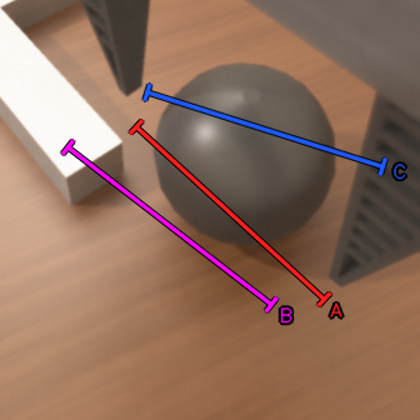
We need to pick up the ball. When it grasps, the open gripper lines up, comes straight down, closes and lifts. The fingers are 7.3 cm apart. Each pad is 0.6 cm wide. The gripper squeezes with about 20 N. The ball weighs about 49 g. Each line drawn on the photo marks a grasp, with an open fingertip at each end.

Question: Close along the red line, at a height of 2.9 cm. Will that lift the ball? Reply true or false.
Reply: false
